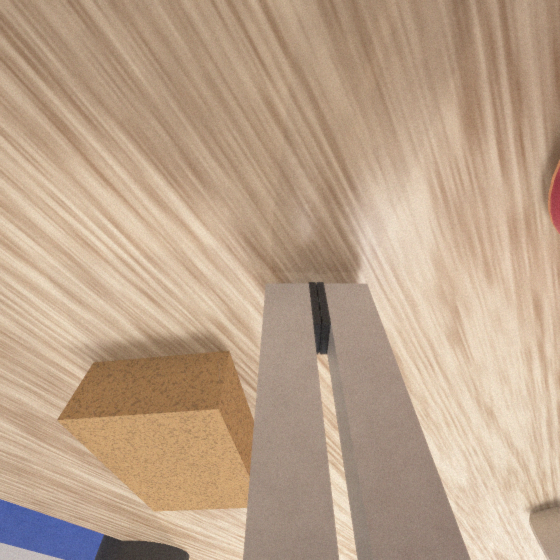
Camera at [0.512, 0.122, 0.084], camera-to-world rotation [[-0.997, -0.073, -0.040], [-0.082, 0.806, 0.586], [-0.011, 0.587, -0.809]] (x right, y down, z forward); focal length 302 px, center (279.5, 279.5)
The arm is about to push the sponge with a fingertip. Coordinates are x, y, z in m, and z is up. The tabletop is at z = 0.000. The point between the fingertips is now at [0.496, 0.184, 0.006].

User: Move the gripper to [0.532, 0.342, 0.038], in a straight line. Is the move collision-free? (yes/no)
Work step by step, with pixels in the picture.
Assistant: Path of the gripper's tip: [314, 296] to [211, 551]
Height above the table: 0.006 m to 0.038 m
After 0.049 m, a finger hits the sponge at [230, 436].
Answer: no

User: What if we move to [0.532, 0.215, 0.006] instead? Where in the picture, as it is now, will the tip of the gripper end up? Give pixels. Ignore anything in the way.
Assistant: [212, 351]

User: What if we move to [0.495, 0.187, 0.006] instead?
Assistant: [316, 303]
